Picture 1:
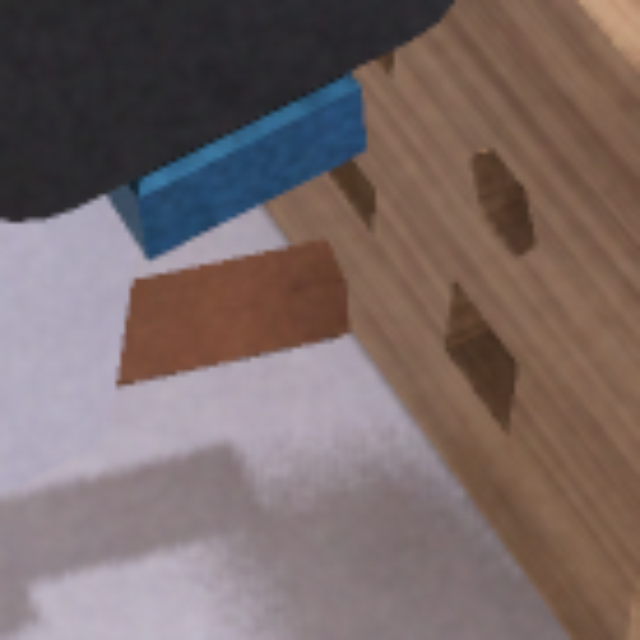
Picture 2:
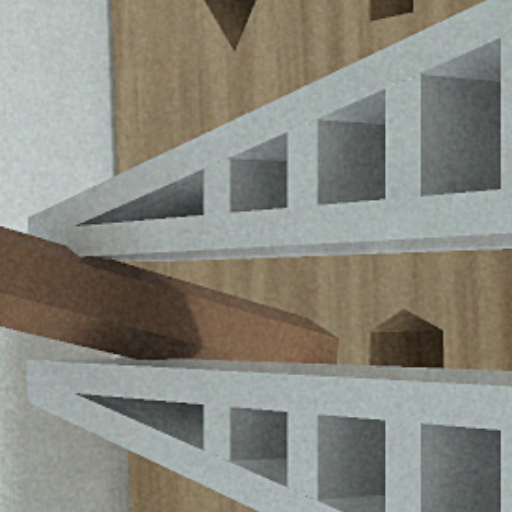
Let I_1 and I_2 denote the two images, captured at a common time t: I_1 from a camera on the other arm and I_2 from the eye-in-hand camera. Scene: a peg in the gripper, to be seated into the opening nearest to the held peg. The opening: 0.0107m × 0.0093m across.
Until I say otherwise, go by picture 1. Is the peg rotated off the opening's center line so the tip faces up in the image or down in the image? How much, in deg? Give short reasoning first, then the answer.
Tip at (330, 289)
10 mm back along its center line: (218, 313)
If it were straight, that would be at (226, 333)
The difference has a component of 21.4 px up in the image
At about 12.24 px/mm, that's 21.4 / 12.24 = 1.7 mm
Its rear end leans asin(1.7 / 10) = 10° that way, so its tip points down in the image
Answer: 10° down
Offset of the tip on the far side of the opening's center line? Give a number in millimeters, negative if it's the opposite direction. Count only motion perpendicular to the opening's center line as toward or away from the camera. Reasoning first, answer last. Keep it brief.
Picture 1: tip at (330, 289), opening at (502, 202)
Picture 2: tip at (303, 358), opening at (405, 353)
Let g be the gap along the axis, d the offset away from picture 1's camera, and s the offset downward in picture 1
s ≈ 1.1 mm
In picture 1 it looks 16.1 mm out along the axis: 0.92 g + 0.4 d = 16.1
In picture 2 it looks 0.0 mm across the axis (down is positive): -0.56 d + 0.83 s = 0.0
Solving: g = 16.8 mm, d = 1.6 mm
Answer: +1.6
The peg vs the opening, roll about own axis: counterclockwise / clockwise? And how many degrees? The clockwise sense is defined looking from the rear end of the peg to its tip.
2° clockwise
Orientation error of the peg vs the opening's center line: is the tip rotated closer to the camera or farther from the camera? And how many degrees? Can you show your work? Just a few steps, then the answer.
If it were straight, the peg would be seen about 69° from end-on
It's seen about 72° from end-on
Its rear end leans 72 - 69 = 3° farther from the camera, so its tip points closer to the camera
Answer: 3° closer
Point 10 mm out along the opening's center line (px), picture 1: (402, 244)
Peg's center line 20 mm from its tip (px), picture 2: (197, 329)
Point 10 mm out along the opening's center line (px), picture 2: (355, 355)
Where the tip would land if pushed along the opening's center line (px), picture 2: (390, 354)
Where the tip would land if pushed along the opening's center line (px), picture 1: (501, 217)
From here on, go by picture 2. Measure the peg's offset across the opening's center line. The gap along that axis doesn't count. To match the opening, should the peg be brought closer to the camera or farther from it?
Closer
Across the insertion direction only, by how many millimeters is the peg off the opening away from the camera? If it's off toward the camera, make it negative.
+1.9 mm
